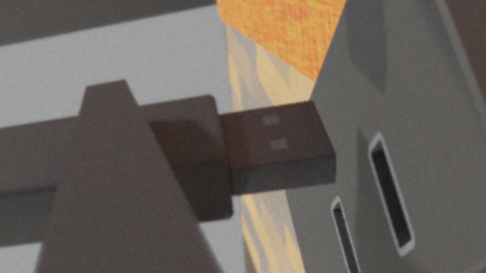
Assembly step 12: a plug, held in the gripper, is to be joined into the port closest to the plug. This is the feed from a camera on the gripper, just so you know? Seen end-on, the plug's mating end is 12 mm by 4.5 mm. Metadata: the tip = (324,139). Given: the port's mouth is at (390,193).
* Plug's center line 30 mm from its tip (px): (84,174)
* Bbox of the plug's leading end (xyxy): [312, 98, 336, 184]
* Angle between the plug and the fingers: 94°
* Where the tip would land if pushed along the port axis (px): (371,131)
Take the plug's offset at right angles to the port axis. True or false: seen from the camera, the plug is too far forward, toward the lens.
False
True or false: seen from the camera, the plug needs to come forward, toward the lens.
True
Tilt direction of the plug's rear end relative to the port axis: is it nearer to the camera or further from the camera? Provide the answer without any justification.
Further
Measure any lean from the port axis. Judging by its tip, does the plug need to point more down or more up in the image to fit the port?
up
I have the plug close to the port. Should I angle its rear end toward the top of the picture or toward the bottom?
Bottom
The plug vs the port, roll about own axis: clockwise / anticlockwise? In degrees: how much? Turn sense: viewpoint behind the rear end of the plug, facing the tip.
Anticlockwise, 32°
